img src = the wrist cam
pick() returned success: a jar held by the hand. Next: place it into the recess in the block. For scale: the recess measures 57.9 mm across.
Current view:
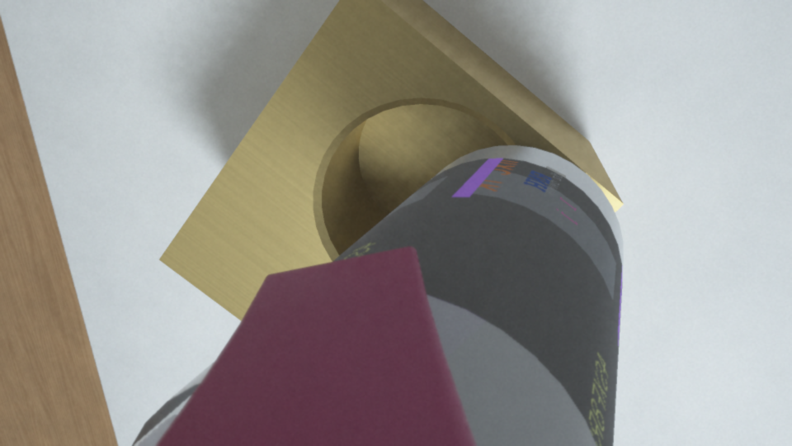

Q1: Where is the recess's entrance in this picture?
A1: (422, 211)

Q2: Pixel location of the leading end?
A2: (512, 247)

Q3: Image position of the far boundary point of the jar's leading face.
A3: (498, 332)

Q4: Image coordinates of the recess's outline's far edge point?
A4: (412, 303)

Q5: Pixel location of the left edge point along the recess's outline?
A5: (320, 197)

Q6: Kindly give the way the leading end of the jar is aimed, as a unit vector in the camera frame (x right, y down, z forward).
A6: [0.33, -0.30, 0.89]

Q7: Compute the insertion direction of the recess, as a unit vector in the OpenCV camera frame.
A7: [0.15, -0.35, 0.92]

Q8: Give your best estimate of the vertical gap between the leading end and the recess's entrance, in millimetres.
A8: 11.8

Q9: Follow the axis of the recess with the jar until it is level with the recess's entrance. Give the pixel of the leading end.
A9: (512, 230)

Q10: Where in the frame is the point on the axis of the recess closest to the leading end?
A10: (417, 226)

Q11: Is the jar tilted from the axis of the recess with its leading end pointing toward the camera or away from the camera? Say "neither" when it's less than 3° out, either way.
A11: neither

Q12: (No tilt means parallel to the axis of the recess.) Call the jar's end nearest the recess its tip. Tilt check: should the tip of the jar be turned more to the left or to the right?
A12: left

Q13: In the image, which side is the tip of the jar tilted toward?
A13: Right

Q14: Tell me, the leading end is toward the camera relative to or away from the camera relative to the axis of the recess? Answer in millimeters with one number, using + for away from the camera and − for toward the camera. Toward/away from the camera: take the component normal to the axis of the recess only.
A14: +2.3
